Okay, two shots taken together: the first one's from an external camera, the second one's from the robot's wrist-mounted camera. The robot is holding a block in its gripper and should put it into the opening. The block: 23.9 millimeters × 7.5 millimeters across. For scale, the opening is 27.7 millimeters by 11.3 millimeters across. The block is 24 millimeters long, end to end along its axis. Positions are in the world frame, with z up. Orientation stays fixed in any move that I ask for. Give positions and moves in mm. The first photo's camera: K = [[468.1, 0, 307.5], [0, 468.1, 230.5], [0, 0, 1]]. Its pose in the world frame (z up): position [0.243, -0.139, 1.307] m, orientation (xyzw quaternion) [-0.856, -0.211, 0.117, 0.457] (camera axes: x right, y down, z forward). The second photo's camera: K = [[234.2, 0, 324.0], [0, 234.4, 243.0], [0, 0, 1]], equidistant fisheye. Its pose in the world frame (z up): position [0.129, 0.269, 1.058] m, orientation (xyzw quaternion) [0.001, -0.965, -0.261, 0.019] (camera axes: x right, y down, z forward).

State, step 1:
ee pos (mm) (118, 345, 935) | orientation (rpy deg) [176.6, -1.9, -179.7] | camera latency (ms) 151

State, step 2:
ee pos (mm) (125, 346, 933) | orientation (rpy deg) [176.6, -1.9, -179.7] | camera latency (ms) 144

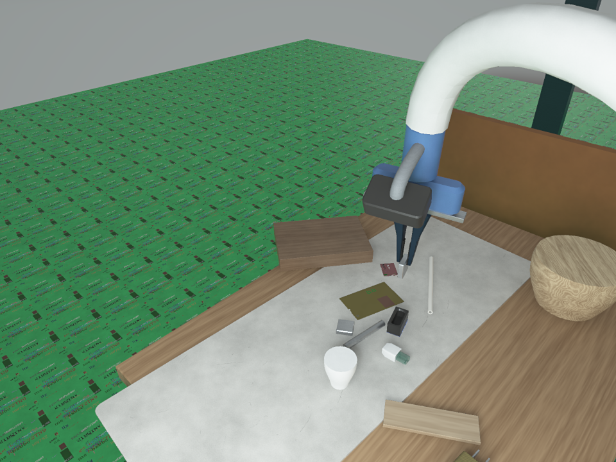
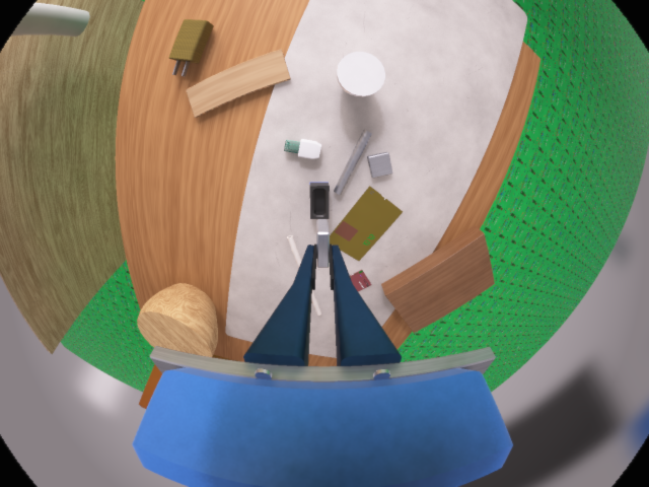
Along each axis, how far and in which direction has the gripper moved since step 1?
(7, 1, -2)
